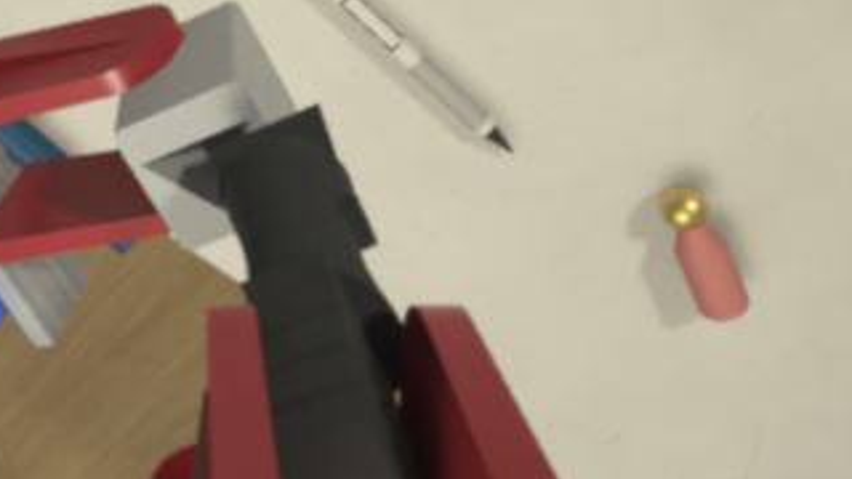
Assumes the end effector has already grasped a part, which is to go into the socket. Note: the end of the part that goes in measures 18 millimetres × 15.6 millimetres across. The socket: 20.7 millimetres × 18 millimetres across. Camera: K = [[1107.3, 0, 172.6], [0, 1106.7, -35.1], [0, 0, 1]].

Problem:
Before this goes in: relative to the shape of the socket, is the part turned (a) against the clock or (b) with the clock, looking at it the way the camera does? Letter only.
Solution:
b
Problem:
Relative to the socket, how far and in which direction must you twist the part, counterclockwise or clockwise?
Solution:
Twist it 3° counterclockwise.
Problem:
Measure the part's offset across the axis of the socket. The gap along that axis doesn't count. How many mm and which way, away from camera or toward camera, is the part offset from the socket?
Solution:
6.0 mm toward the camera.
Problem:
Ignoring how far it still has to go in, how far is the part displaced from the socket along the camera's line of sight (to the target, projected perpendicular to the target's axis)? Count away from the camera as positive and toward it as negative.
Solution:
-6.0 mm
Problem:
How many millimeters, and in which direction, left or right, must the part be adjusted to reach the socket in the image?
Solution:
11.2 mm, left
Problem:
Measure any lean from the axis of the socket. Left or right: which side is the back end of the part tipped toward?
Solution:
Right
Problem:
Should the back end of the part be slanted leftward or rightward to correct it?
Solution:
It should be slanted leftward.
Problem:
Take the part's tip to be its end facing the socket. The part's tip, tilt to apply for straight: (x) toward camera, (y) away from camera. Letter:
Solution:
x
